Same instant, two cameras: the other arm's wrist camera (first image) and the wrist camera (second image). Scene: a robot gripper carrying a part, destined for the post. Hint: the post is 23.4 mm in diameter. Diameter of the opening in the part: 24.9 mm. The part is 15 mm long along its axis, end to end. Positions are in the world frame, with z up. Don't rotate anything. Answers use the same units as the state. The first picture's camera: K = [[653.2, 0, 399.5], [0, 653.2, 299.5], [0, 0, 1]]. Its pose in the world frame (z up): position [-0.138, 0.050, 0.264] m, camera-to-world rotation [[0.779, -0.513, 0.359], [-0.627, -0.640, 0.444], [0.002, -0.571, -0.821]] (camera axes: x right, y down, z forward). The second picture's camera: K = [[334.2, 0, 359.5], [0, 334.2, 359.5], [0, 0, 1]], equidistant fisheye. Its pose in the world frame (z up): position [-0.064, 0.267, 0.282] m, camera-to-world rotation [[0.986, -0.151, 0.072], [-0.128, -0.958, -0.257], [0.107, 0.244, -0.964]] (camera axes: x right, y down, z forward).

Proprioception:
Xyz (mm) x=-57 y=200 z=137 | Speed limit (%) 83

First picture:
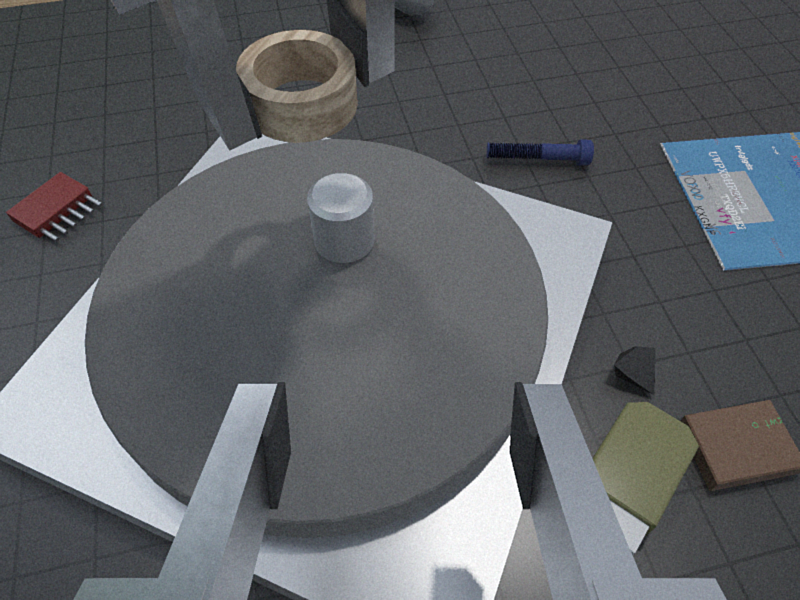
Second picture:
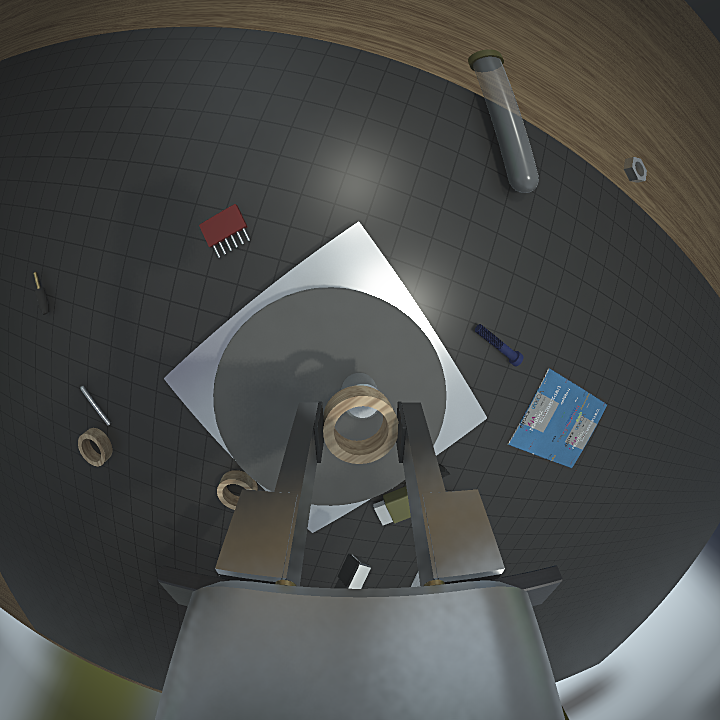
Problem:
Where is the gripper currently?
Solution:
x=-57 y=200 z=137
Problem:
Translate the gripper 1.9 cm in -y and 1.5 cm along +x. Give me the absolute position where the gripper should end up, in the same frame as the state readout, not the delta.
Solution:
x=-42 y=181 z=137
